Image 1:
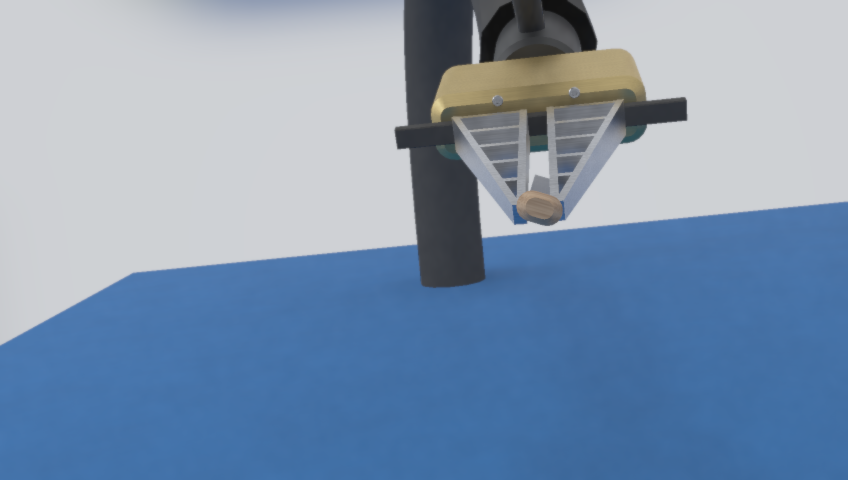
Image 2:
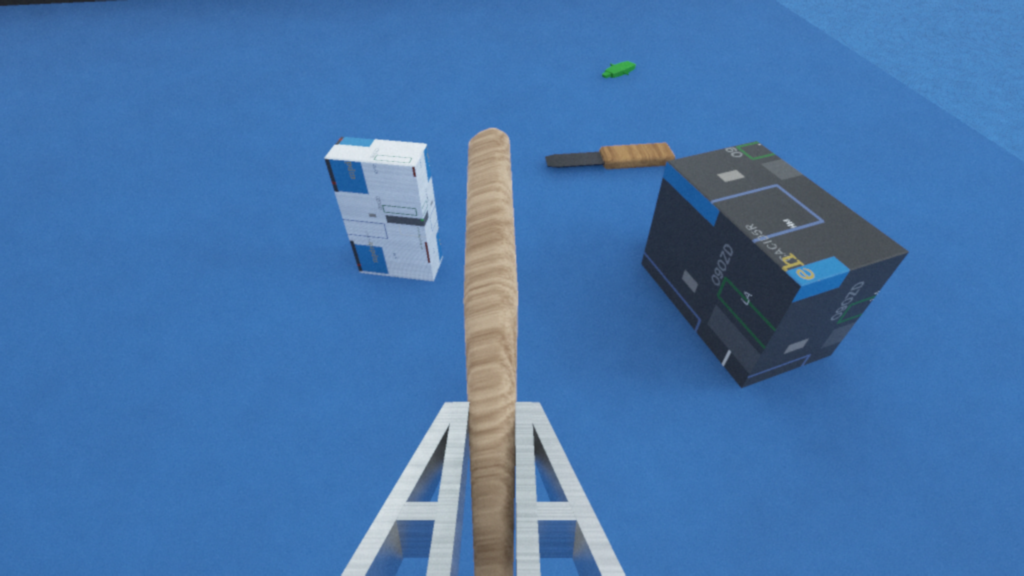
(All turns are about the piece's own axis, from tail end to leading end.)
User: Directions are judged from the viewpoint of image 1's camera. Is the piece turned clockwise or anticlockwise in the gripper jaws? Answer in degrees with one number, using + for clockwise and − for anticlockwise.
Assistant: 22

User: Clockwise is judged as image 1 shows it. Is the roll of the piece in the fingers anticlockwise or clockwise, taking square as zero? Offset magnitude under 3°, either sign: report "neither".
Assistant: clockwise
